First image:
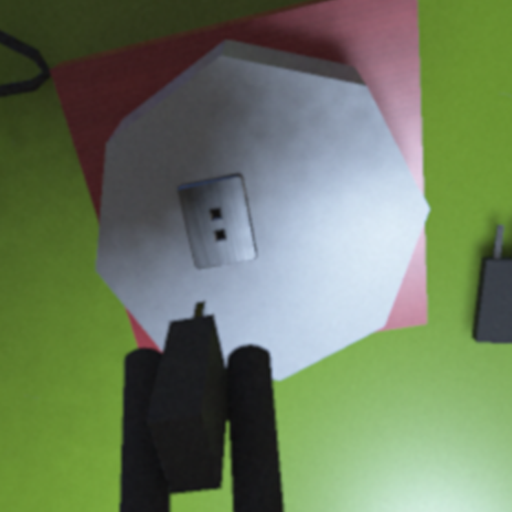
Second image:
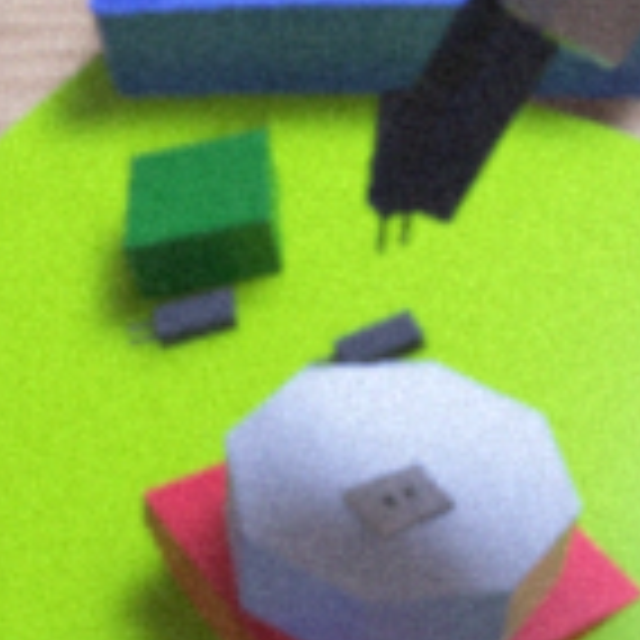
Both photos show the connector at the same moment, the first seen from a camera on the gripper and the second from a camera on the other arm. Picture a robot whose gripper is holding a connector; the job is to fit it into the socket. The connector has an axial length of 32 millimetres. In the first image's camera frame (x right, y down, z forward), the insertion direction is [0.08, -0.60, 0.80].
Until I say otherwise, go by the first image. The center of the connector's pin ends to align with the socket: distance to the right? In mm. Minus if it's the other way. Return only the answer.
-0.4

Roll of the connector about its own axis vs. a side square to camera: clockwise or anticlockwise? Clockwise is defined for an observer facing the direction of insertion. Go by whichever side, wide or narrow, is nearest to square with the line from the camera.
Anticlockwise

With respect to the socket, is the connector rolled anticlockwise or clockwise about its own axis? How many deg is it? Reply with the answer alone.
0°

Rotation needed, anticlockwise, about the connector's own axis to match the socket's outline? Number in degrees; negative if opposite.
0

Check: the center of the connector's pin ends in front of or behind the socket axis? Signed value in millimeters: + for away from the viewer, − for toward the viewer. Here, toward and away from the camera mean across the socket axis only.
-9.0

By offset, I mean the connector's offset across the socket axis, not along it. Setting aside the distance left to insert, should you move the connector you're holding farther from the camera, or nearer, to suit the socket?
Farther

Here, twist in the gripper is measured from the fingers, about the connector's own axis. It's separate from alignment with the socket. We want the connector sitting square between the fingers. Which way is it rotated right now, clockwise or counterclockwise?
Right now it's rotated counterclockwise, by 11°.

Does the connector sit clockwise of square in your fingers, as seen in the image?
No
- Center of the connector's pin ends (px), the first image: [205, 321]
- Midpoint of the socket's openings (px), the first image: [217, 224]
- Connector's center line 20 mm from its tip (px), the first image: [194, 398]
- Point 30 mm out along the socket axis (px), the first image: [209, 280]
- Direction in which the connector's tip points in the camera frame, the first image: [0.08, -0.60, 0.80]
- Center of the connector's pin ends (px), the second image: [392, 248]
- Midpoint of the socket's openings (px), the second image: [399, 495]
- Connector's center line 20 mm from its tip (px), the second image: [408, 152]
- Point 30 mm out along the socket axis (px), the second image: [417, 386]
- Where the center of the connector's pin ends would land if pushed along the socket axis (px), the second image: [357, 499]
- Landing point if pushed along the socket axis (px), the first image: [225, 186]
